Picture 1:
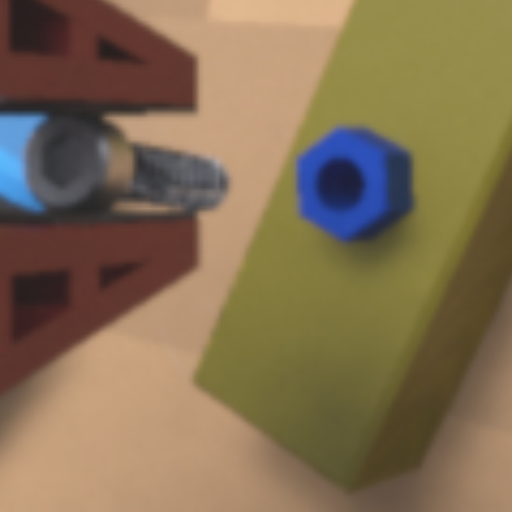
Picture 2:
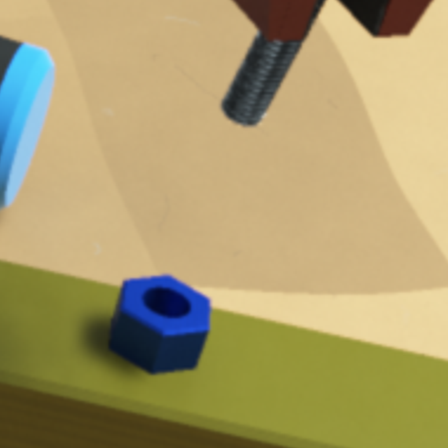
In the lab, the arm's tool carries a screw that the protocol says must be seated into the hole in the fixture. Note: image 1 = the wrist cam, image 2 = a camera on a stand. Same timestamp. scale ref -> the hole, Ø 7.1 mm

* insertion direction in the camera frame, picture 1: [0.62, -0.01, 0.79]
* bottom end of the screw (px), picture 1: (206, 184)

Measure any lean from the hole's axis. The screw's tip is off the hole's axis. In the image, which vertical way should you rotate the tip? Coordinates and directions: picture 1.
Up

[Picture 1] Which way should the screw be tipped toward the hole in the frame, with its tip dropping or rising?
rising
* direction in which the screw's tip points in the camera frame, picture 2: [-0.26, 0.68, 0.69]

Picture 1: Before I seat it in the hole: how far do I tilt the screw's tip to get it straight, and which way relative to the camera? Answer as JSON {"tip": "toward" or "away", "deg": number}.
{"tip": "toward", "deg": 7.7}

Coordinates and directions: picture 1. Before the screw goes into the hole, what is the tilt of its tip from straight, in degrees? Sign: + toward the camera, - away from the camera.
-7.7°
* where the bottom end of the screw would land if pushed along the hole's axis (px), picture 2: (176, 312)
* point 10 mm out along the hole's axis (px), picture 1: (298, 185)
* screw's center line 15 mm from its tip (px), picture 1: (138, 173)
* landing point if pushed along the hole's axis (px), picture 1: (356, 180)
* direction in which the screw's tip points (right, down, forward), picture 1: [0.51, 0.08, 0.86]
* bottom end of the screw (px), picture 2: (240, 113)

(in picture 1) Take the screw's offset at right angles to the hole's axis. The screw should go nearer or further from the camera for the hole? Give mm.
Further, 2.3 mm.

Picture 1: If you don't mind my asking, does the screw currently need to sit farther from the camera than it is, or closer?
farther
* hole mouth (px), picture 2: (166, 302)
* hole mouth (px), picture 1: (339, 184)
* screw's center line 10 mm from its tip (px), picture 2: (271, 54)

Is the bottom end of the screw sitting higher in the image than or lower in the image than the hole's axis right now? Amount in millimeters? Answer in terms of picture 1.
0.4 mm higher

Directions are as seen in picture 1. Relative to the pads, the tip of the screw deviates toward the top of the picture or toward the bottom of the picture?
down

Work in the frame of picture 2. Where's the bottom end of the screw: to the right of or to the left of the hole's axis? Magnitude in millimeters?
1.7 mm right

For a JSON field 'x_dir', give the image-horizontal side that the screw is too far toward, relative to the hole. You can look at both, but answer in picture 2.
right
